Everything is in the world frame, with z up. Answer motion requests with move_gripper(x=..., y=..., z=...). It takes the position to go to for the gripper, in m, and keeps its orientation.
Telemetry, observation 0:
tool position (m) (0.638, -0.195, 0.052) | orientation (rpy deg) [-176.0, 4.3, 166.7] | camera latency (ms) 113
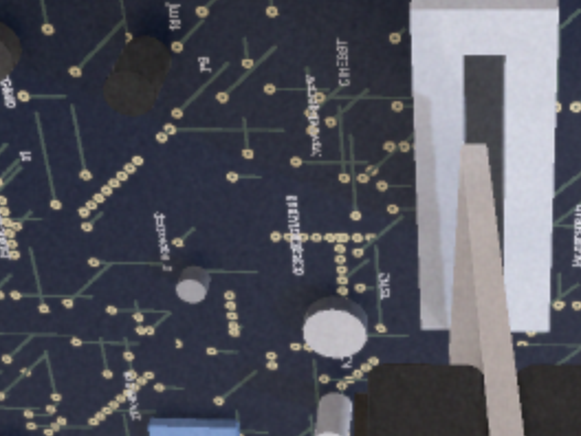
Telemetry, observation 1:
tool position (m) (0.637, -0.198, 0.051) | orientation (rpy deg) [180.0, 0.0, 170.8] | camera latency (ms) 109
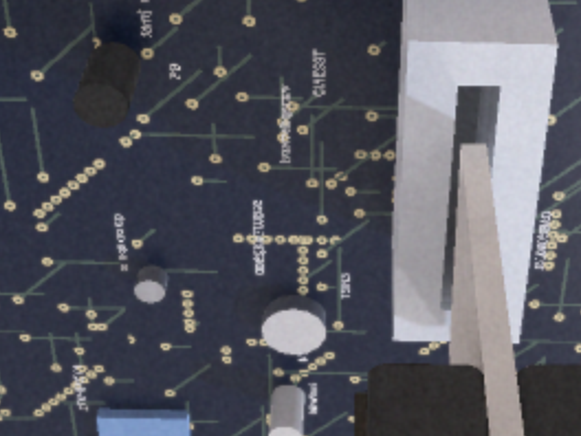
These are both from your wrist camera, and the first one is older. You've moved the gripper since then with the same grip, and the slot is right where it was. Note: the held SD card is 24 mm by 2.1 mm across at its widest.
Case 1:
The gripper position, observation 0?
(0.638, -0.195, 0.052)
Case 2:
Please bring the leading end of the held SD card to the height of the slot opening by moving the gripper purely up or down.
move_gripper(x=0.637, y=-0.198, z=0.050)
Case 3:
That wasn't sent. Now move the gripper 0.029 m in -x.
move_gripper(x=0.608, y=-0.198, z=0.051)
